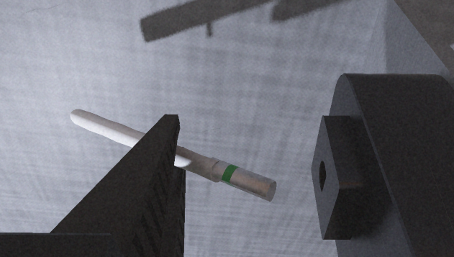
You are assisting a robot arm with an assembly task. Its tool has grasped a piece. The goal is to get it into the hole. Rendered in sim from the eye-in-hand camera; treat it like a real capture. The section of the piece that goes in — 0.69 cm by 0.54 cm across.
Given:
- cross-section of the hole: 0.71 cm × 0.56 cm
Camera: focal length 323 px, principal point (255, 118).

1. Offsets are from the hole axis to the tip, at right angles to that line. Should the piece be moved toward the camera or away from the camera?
toward the camera
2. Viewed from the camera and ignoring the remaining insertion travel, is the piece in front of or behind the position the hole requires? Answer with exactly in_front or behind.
behind
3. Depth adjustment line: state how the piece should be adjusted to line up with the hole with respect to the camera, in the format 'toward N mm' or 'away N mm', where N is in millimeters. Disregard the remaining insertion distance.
toward 11.6 mm
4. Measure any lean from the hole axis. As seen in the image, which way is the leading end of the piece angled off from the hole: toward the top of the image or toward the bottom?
bottom
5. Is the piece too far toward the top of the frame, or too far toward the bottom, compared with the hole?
Too far toward the bottom
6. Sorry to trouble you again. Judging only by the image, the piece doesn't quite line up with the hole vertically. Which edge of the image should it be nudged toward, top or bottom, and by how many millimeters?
Top, 4.1 mm
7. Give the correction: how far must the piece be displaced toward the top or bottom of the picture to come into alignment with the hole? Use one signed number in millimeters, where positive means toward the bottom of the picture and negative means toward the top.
-4.1 mm
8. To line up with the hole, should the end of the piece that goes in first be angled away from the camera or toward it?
away
